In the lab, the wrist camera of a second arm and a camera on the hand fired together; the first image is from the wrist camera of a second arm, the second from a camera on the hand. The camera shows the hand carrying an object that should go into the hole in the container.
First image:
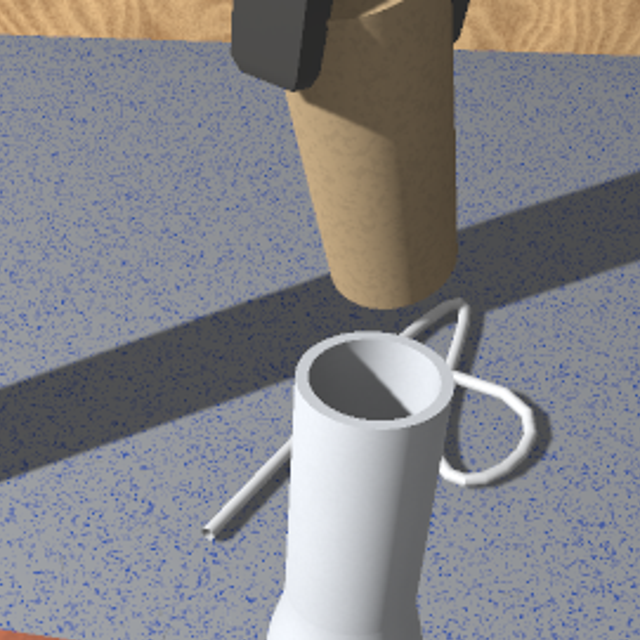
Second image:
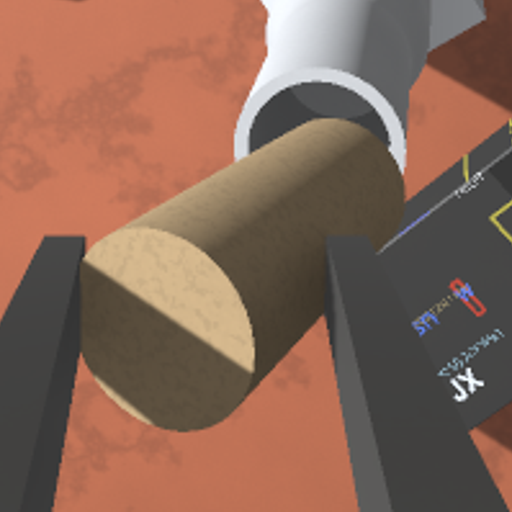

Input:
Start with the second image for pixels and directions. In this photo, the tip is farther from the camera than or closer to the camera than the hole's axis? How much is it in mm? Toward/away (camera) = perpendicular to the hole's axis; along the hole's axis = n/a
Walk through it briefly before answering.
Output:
The second image: tip at [337, 187], hole at [318, 150]
The first image: tip at [393, 258], hole at [374, 378]
Let g be the gap along the axis, d the offset away from the second image's camera, and s the offset to the right in the second image
s ≈ 3.6 mm
In the second image it looks 3.9 mm out along the axis: 0.35 g + 0.94 d - 0.03 s = 3.9
In the first image it looks 16.7 mm out along the axis: 0.81 g - 0.39 d + 0.43 s = 16.7
Solving: g = 17.6 mm, d = -2.3 mm
So: 2.3 mm closer
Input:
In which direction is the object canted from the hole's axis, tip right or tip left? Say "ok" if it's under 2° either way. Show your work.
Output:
Tip at [337, 187]
30 mm back along its center line: [229, 274]
If it were straight, that would be at [317, 292]
The difference has a component of 91.0 px left
At about 9.38 px/mm, that's 91.0 / 9.38 = 9.7 mm
Its rear end leans asin(9.7 / 30) = 19° that way, so its tip points right
So: Right
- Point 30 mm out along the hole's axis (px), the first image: [395, 189]
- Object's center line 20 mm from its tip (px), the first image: [377, 142]
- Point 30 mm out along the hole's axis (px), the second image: [297, 236]
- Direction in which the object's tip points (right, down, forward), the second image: [0.48, -0.17, 0.86]
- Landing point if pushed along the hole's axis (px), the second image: [346, 141]
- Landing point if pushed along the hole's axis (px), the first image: [381, 362]
